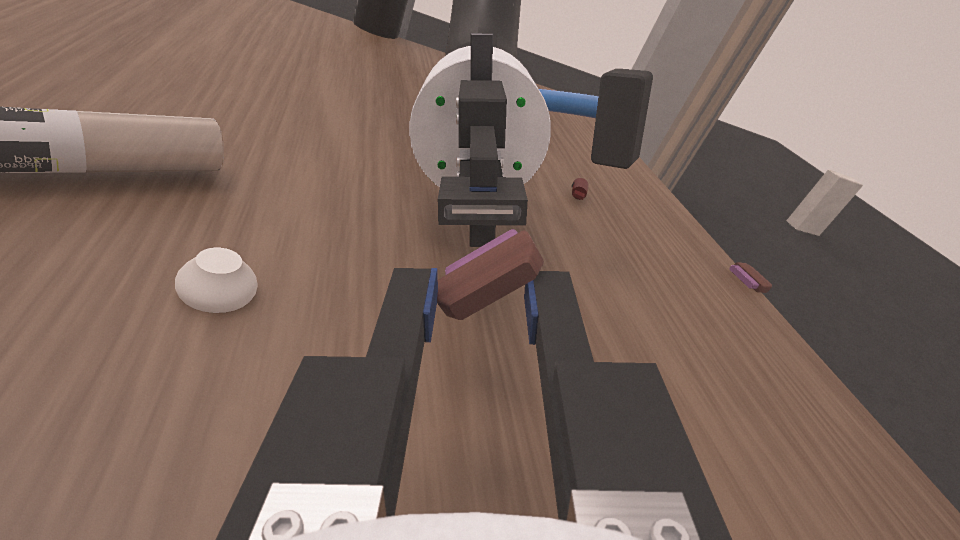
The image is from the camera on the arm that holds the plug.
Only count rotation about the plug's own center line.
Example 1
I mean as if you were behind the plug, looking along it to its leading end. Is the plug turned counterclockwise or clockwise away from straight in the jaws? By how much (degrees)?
Counterclockwise, 31 degrees
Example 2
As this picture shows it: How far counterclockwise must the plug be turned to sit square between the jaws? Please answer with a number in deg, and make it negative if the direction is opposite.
-31
